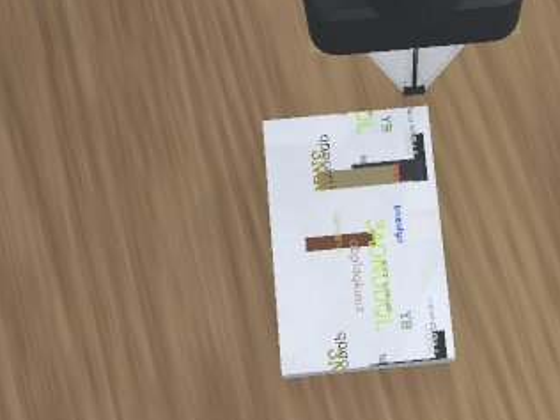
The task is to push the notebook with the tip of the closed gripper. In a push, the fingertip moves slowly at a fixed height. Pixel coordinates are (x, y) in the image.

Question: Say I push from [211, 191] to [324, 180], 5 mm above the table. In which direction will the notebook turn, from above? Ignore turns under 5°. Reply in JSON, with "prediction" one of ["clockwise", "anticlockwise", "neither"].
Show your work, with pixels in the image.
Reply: In the image, it goes mostly right.
The center of mass is at [357, 239].
The push's line passes above the center of mass.
Pushing right, above the center of mass, turns it clockwise.
Answer: {"prediction": "clockwise"}
